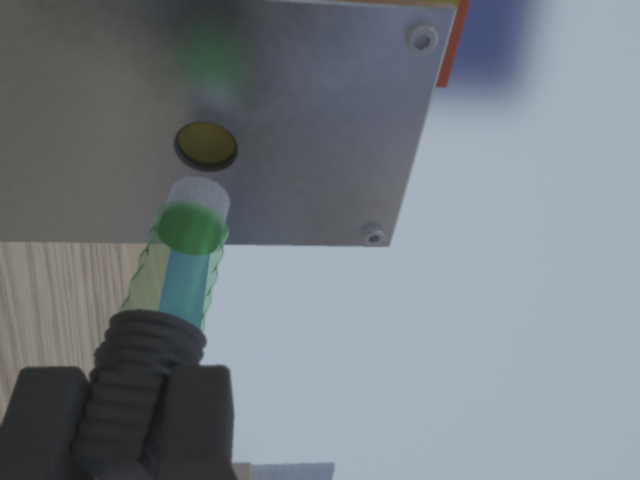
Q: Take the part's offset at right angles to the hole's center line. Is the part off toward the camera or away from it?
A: away
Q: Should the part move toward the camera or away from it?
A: toward
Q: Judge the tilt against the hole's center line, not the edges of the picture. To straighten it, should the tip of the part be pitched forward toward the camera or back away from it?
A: The tip should be pitched back away from the camera.
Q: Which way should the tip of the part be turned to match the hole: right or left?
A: Left
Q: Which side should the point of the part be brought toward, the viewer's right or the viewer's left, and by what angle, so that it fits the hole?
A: The viewer's left, 7°
